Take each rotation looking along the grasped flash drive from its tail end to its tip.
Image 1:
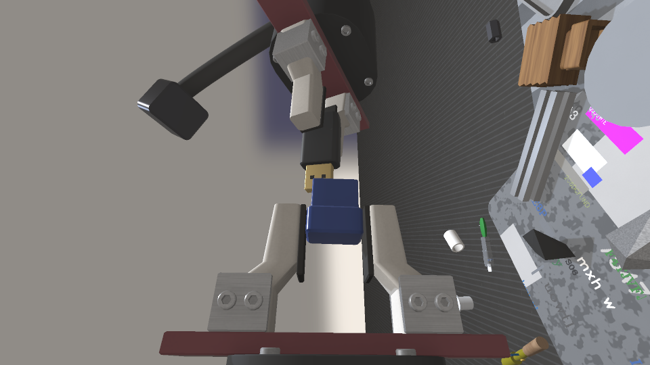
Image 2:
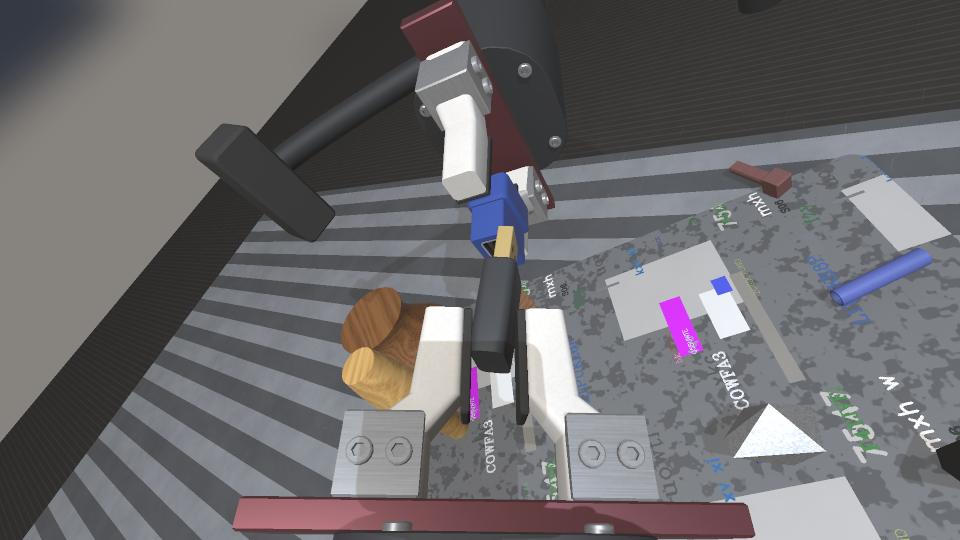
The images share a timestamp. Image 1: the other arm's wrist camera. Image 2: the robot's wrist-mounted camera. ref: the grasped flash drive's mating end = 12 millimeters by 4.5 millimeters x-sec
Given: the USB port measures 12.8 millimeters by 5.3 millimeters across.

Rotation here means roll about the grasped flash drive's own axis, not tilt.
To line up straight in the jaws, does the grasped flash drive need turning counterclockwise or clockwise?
Clockwise
